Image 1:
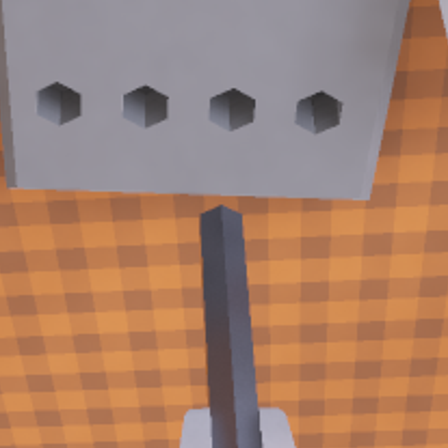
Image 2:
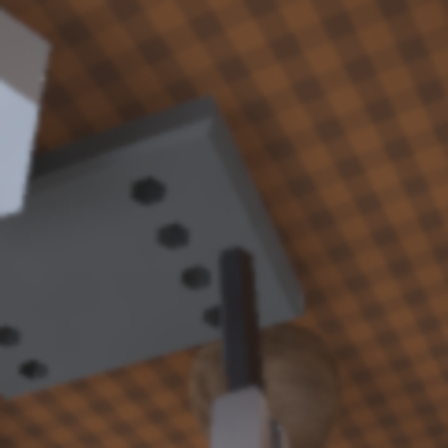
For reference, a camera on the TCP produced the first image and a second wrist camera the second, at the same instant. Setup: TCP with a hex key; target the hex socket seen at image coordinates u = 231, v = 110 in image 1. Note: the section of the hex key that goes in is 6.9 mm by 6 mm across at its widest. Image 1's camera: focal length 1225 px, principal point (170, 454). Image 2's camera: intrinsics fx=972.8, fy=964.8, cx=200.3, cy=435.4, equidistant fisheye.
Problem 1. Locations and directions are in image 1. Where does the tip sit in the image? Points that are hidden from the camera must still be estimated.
(220, 221)
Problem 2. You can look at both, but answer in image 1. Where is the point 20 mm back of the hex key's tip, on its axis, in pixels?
(226, 322)
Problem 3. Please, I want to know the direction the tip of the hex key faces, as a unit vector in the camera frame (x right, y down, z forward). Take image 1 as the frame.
[-0.02, -0.78, 0.62]
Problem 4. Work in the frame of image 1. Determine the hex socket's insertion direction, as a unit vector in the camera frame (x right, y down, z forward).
[0.01, -0.78, 0.63]
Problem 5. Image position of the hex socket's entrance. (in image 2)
(173, 236)
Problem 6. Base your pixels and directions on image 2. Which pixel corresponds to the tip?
(235, 258)
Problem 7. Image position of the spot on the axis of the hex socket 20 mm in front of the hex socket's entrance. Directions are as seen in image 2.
(174, 310)
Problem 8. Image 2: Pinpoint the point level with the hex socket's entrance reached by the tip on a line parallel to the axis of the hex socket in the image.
(232, 222)
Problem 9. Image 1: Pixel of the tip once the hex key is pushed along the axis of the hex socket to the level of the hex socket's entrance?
(219, 176)
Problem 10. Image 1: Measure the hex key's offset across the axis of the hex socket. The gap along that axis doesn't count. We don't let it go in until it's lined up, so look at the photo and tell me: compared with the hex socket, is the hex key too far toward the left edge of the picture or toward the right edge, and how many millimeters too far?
Toward the left edge, 2.1 mm
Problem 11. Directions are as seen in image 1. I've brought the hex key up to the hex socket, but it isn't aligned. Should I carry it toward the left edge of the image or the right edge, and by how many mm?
The right edge, 2.1 mm
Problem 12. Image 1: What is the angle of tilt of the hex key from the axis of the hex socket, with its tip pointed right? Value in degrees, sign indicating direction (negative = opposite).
-2
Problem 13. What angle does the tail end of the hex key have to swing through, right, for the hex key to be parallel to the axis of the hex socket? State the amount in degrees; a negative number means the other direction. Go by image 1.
-2
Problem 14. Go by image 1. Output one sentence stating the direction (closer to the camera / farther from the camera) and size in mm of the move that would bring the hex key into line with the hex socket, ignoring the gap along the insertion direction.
Move it 11.5 mm closer to the camera.
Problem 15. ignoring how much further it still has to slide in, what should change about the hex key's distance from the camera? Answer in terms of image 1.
make it closer
